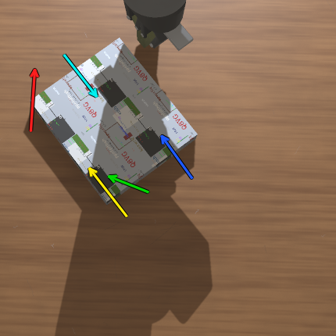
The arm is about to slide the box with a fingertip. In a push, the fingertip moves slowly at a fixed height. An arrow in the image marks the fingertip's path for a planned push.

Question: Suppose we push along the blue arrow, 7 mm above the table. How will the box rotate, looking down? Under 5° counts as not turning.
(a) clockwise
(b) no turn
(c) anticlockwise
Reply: c
